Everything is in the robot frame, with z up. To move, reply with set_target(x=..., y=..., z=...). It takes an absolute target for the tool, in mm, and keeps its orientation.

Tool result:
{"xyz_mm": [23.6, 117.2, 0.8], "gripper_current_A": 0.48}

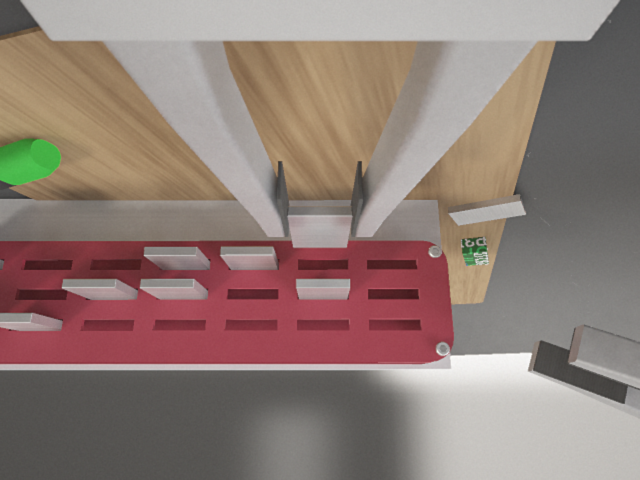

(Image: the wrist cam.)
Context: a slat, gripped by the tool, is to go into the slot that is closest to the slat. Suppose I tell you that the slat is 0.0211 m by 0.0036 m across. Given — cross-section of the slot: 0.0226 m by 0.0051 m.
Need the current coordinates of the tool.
[23.6, 117.2, 0.8]
